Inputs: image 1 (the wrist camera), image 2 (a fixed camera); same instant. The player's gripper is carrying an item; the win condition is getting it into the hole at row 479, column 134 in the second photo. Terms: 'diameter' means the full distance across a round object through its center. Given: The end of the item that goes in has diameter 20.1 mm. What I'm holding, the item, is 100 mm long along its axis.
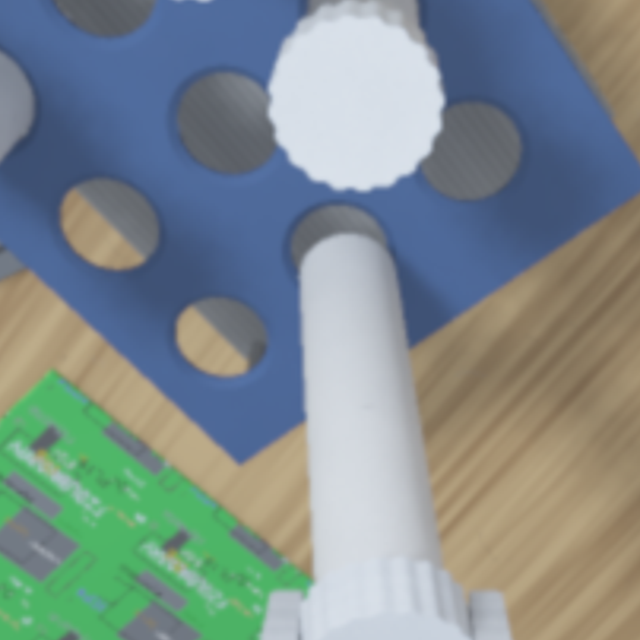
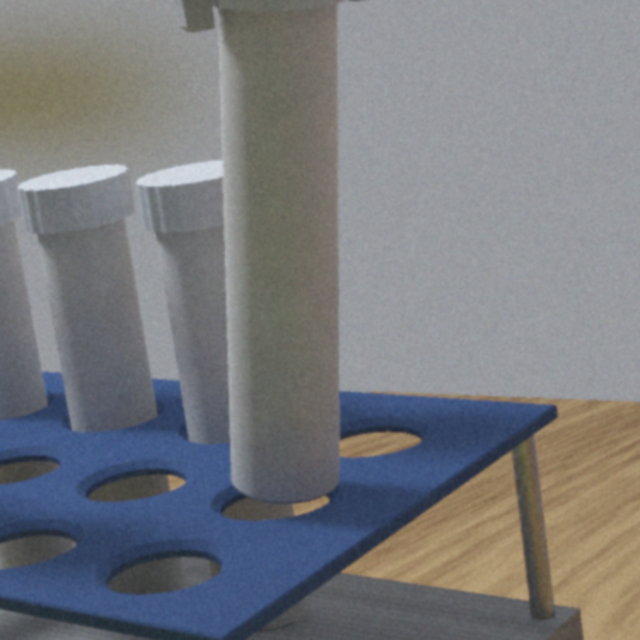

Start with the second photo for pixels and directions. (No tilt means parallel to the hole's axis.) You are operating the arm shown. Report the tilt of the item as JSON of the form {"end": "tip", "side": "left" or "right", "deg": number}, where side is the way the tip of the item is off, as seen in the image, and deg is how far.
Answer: {"end": "tip", "side": "left", "deg": 7}
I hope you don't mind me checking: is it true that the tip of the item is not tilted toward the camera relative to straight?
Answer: Yes
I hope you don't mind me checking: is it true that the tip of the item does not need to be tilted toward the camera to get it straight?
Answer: No
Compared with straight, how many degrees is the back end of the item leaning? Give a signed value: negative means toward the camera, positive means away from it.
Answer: -7°
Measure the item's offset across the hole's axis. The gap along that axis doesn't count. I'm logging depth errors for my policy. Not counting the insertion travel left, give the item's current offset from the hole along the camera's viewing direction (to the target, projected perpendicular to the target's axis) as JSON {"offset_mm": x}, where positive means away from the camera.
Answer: {"offset_mm": -24.4}
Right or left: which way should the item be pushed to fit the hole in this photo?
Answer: It should be pushed to the left.
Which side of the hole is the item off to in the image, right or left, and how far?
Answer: Right, 28.8 mm
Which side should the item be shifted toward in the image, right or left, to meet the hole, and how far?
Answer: Left, 28.8 mm
